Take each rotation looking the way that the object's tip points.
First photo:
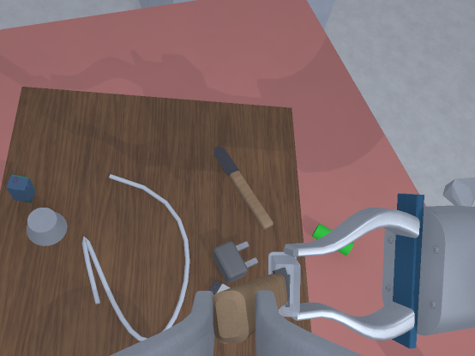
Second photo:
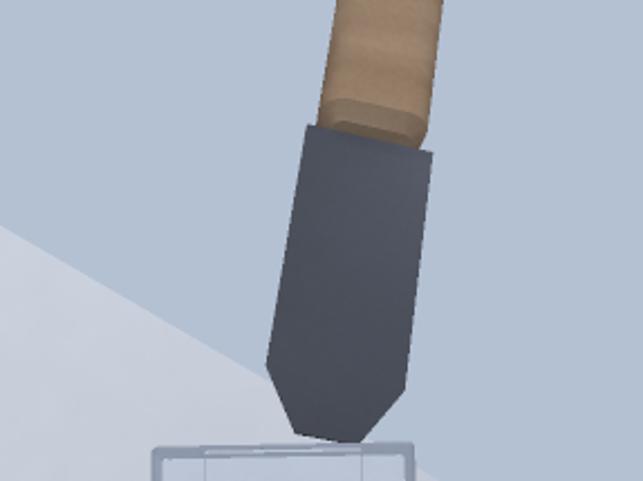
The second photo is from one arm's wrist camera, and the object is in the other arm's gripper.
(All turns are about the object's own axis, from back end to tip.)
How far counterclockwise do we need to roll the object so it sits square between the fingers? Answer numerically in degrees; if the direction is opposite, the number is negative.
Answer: -7.3

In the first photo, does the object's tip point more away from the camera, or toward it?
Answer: away

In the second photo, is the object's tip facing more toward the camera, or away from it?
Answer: toward
